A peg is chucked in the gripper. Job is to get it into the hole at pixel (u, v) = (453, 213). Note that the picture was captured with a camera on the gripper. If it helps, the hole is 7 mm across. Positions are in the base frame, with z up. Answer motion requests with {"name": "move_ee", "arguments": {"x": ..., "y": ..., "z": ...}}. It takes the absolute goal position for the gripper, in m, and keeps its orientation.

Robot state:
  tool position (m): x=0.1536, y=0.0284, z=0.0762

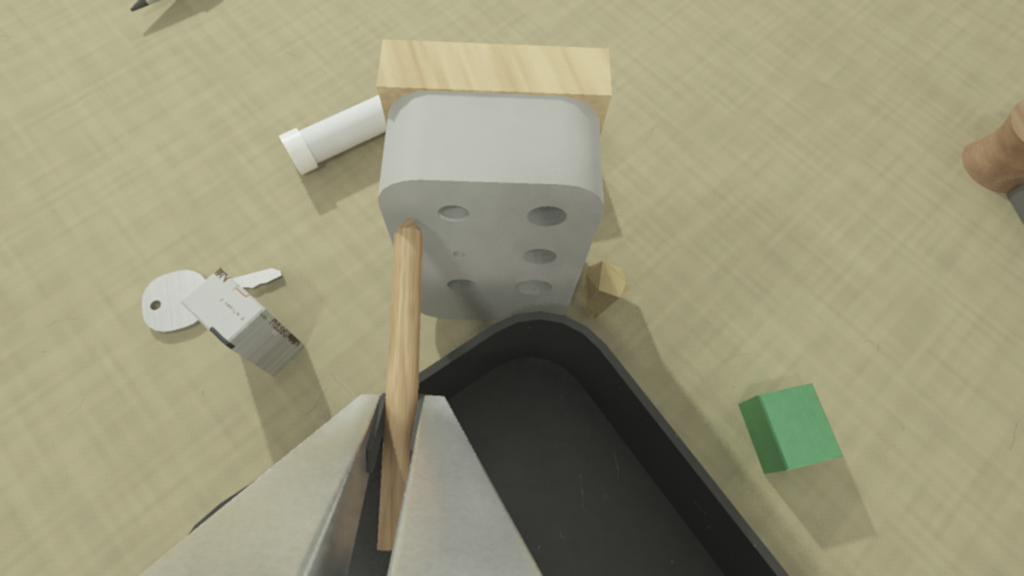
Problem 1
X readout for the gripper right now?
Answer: 0.1536
